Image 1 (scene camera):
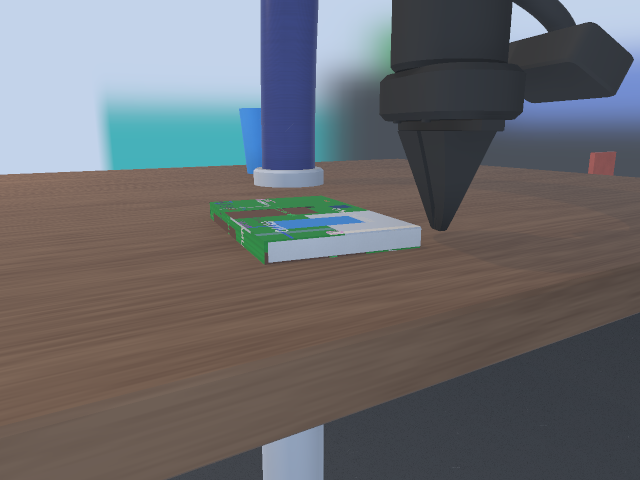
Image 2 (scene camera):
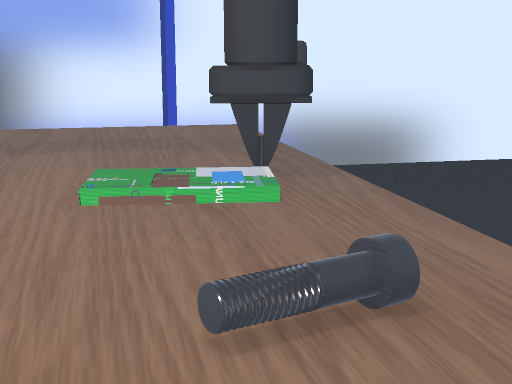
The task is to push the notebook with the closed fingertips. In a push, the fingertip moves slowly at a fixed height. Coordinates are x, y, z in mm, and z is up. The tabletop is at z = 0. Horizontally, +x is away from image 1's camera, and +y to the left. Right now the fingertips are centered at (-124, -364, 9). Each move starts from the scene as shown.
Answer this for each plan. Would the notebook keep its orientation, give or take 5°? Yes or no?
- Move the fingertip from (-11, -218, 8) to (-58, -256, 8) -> Yes
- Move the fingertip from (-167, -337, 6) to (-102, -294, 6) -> Yes
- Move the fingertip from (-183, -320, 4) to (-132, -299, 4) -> Yes
